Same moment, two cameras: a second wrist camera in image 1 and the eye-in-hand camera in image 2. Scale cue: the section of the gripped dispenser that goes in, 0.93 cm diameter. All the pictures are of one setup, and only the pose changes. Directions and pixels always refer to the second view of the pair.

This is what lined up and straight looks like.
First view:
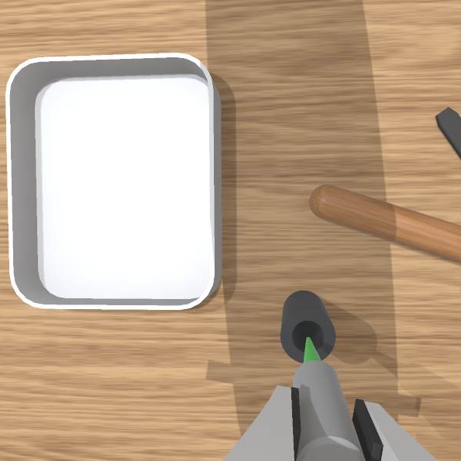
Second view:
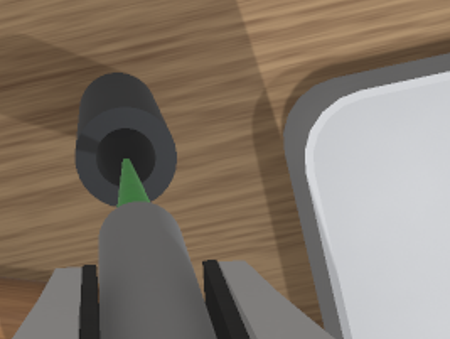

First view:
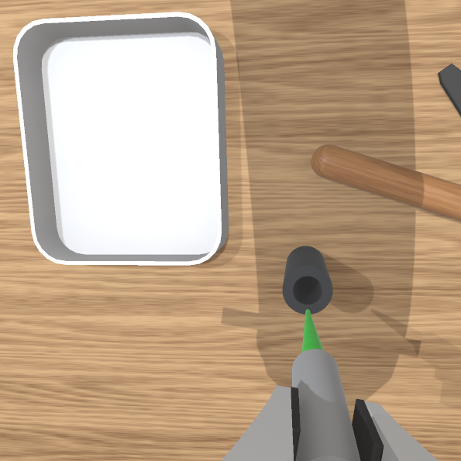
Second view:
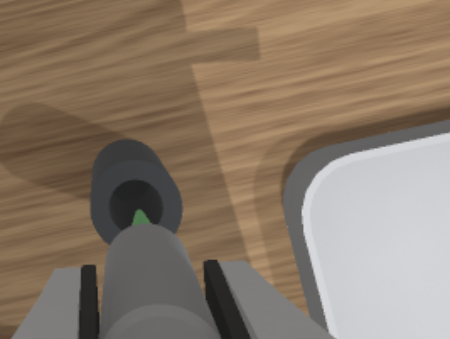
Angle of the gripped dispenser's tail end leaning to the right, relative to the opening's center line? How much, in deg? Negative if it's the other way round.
-2

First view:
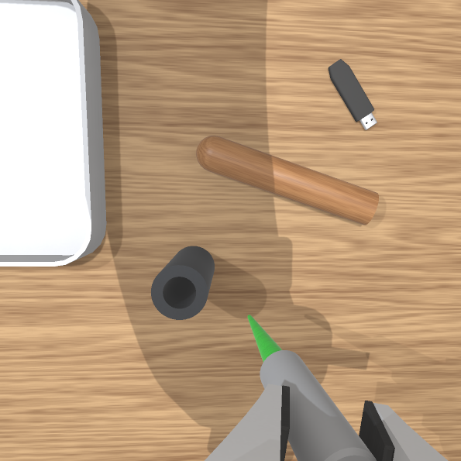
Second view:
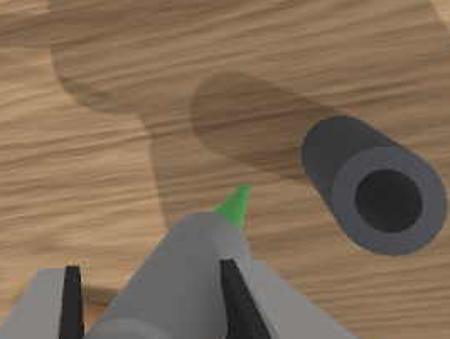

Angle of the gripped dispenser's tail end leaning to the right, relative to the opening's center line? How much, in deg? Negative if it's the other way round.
-9

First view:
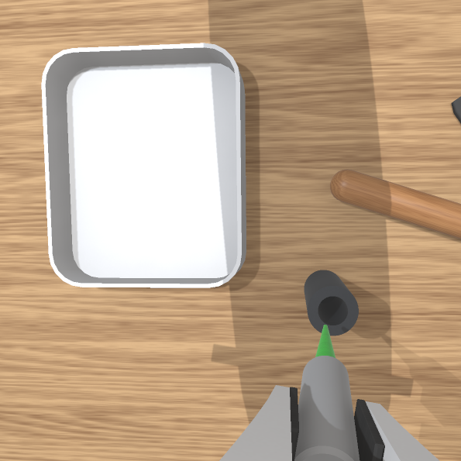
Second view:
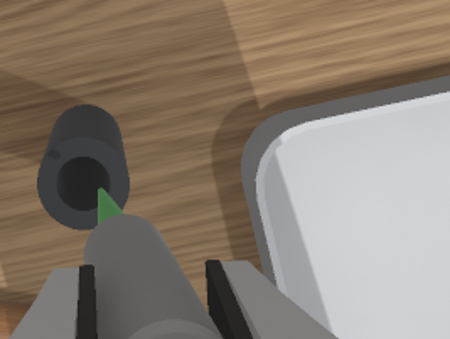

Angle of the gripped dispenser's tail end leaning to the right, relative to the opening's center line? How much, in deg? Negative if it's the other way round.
+4

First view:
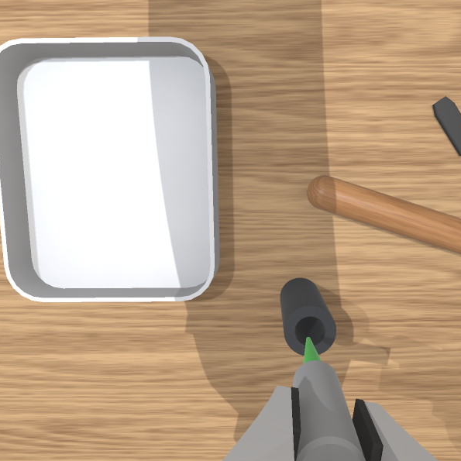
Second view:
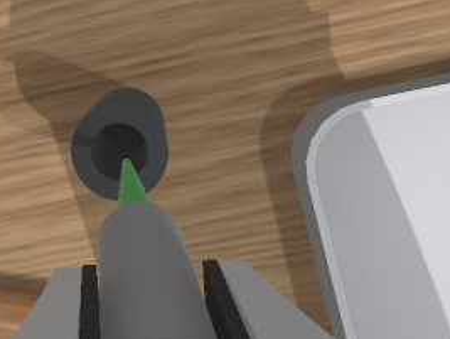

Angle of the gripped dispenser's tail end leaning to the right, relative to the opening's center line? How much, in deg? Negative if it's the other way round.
+4

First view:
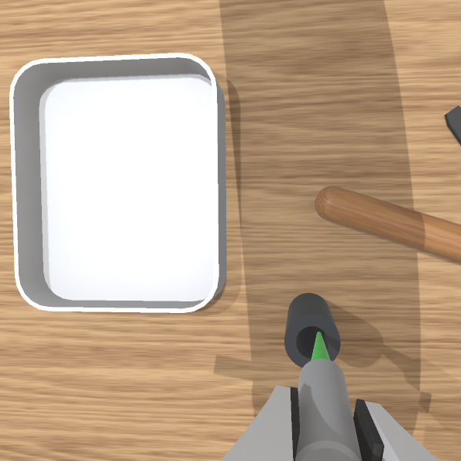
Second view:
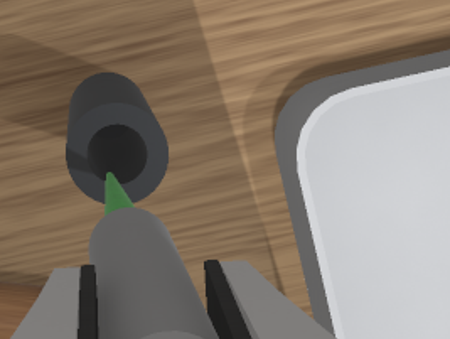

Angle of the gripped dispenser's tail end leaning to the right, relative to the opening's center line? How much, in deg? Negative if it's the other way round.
+2
